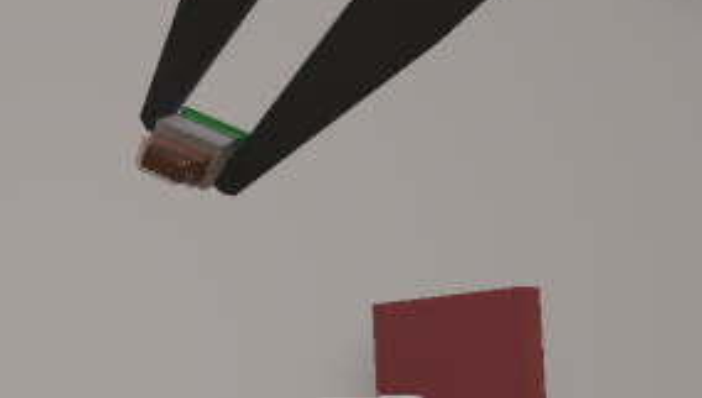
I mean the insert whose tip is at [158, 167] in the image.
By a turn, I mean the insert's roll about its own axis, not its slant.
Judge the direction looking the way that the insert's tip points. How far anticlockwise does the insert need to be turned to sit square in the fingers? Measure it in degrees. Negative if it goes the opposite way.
16
